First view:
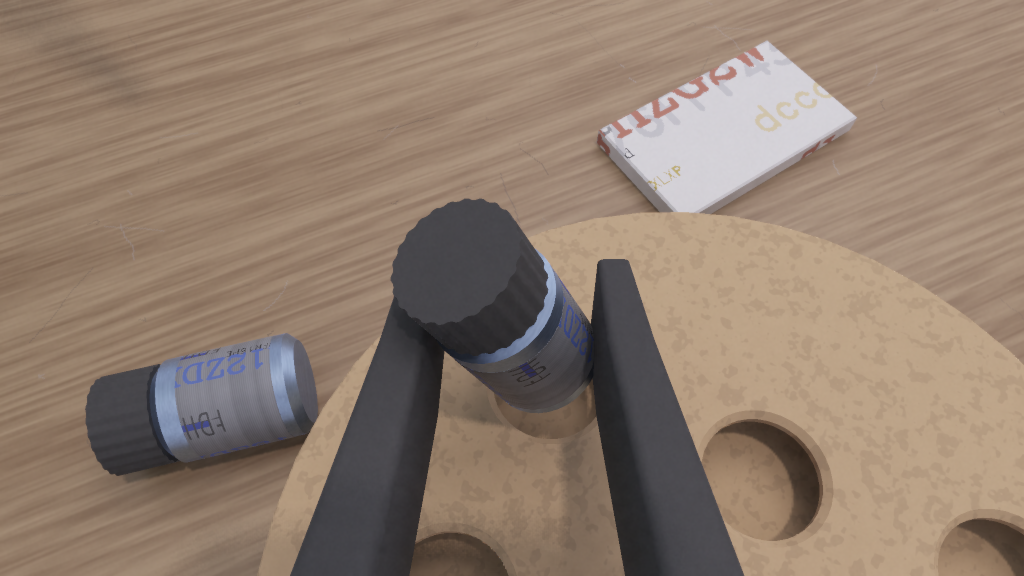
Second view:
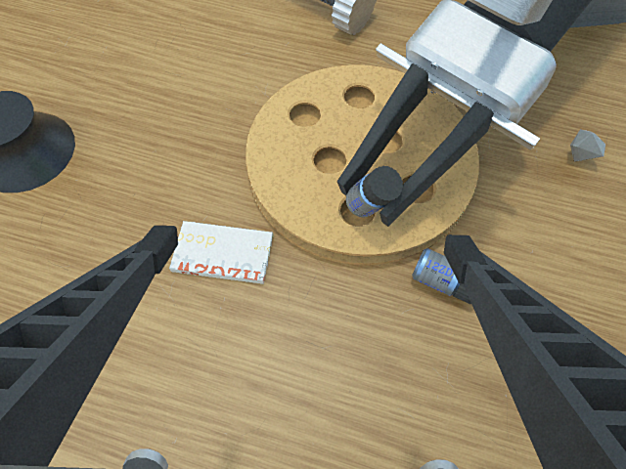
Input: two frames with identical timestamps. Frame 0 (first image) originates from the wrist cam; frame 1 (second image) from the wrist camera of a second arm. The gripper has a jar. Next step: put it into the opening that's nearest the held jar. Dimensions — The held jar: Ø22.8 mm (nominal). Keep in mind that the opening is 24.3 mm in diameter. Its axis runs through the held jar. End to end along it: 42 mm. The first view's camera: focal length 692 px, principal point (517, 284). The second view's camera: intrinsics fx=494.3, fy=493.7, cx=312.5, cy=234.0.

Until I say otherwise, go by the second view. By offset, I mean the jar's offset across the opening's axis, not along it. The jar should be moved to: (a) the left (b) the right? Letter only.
a
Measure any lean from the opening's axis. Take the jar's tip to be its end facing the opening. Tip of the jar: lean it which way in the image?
Right
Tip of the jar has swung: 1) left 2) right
1
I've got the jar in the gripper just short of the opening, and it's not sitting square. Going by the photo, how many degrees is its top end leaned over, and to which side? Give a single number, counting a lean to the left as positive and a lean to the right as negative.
-18°
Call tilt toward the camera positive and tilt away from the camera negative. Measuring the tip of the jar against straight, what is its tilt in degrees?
-12°
